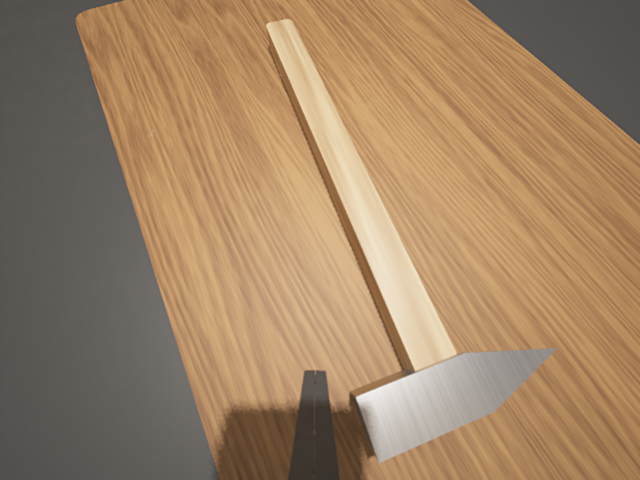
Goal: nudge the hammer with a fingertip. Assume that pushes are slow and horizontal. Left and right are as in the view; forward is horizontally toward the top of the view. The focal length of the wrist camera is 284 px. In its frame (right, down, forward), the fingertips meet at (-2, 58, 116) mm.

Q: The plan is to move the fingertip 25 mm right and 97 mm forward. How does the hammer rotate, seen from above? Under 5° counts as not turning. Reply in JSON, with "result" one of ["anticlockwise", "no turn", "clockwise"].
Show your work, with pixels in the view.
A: The push goes from (315, 380) to (363, 181).
In the view, it goes mostly up.
The center of mass is at (416, 342).
The push's line passes left of the center of mass.
Pushing up, left of the center of mass, turns it clockwise.
Answer: {"result": "clockwise"}
